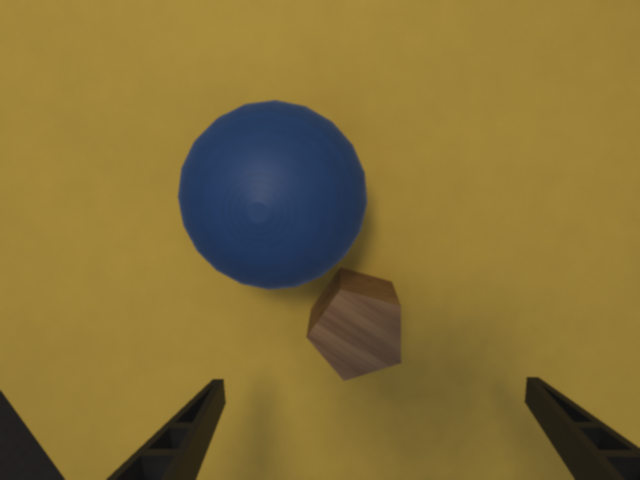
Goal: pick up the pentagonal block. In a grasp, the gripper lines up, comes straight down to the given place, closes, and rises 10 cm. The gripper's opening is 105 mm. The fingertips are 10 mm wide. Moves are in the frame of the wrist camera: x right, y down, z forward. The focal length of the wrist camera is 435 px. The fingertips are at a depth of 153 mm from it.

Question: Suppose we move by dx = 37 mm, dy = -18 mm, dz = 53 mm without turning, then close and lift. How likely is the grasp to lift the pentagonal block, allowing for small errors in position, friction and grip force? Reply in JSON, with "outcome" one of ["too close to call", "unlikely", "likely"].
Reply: {"outcome": "unlikely"}

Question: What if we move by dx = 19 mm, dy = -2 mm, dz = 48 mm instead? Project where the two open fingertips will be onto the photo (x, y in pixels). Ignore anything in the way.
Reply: (288, 350) and (518, 348)

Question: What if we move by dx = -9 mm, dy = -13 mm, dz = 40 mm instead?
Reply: (224, 331) and (462, 329)

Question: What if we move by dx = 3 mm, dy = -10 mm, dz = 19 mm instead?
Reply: (242, 350) and (509, 347)

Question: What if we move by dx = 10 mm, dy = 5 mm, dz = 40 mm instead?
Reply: (265, 370) and (504, 368)
